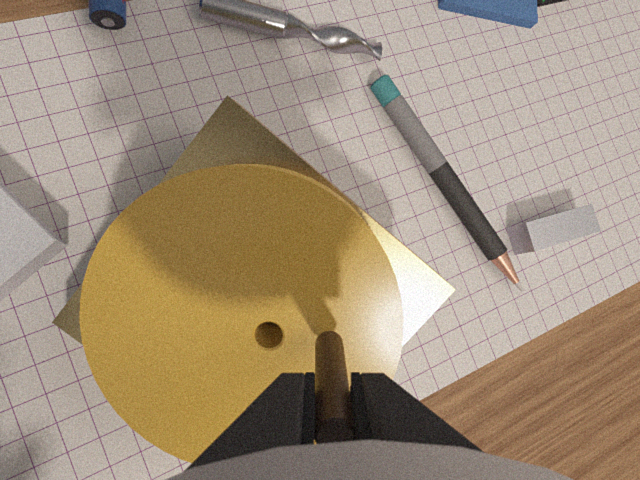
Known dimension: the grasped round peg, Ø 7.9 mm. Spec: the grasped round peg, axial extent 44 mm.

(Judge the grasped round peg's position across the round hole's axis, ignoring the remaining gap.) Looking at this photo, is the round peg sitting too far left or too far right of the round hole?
It's sitting too far right.
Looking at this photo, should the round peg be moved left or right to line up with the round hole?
It should be moved left.
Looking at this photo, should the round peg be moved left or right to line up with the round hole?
It should be moved left.
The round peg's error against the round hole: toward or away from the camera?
Toward
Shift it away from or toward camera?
Away
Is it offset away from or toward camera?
Toward
